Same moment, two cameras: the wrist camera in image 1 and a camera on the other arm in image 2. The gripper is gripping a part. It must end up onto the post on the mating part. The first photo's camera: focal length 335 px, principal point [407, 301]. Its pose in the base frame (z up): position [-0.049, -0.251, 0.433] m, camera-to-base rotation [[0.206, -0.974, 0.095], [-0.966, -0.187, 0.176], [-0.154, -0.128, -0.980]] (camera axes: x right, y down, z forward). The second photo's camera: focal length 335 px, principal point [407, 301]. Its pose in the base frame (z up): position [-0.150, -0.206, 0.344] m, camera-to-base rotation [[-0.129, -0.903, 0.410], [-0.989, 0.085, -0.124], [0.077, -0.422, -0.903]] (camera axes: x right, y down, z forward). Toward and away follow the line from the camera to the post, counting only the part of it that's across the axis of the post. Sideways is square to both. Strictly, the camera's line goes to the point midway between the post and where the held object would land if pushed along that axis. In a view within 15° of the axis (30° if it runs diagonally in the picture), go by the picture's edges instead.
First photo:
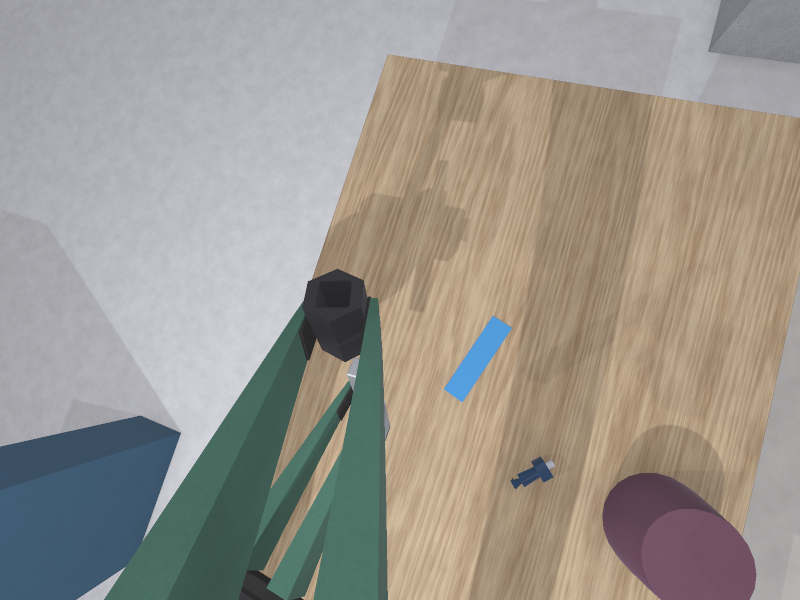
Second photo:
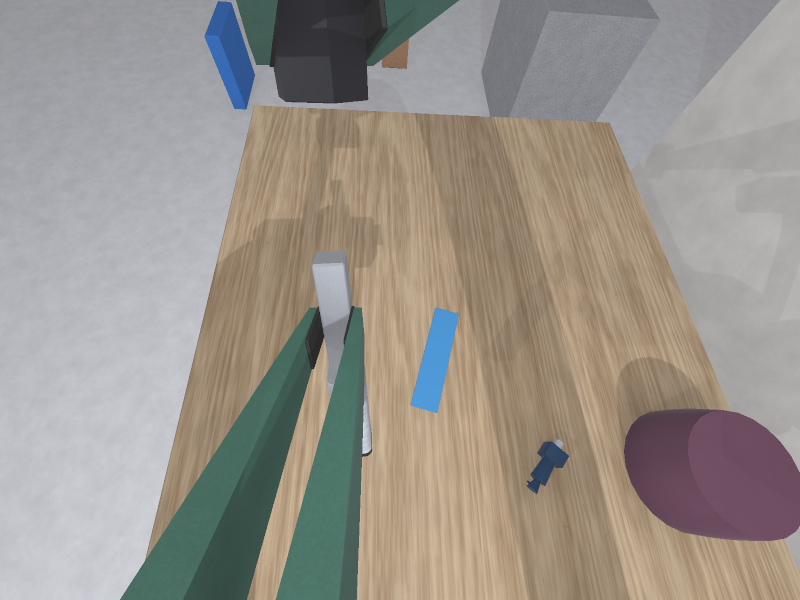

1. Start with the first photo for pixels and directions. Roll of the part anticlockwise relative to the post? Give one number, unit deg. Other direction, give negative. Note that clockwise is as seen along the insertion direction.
+18
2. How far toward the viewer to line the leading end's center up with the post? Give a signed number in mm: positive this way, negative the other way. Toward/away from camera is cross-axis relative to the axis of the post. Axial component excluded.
-11.8
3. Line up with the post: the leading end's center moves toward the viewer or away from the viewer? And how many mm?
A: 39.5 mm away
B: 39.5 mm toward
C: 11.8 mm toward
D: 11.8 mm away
D
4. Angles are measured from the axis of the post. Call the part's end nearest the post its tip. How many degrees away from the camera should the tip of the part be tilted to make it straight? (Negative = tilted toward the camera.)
-2°
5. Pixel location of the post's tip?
[359, 368]
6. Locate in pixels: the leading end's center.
[348, 337]
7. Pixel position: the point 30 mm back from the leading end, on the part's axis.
[335, 299]
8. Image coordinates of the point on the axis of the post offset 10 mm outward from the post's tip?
[357, 360]
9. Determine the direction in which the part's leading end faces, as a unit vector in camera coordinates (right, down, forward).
[0.02, 0.59, 0.81]
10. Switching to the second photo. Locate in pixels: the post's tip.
[329, 256]
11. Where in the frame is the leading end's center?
[323, 99]
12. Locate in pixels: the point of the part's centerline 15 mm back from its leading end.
[315, 31]
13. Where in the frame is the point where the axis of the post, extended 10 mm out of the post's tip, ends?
[325, 233]
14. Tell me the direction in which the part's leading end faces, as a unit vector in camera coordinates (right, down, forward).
[-0.02, 0.81, 0.58]
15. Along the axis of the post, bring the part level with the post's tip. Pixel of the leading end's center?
[343, 268]
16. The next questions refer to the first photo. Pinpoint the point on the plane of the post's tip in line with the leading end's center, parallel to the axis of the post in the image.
[362, 385]
